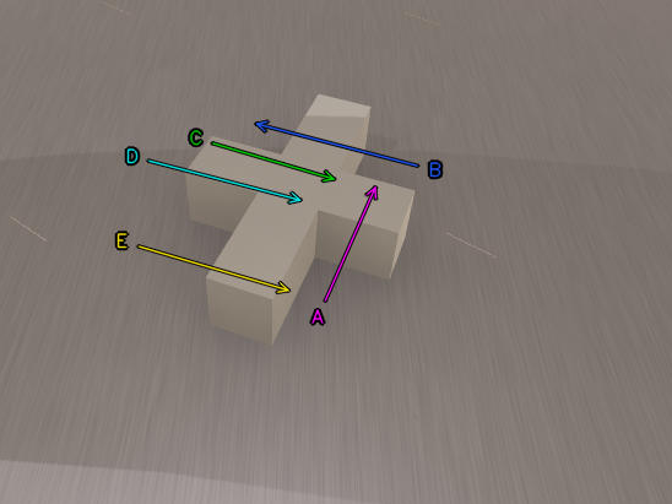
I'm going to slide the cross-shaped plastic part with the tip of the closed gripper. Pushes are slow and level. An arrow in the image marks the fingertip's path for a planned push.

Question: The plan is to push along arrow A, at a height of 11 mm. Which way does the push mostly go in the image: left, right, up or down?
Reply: up

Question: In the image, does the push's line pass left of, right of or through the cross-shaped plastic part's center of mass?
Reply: Right of it

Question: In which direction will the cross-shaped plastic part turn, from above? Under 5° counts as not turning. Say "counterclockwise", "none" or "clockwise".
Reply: counterclockwise
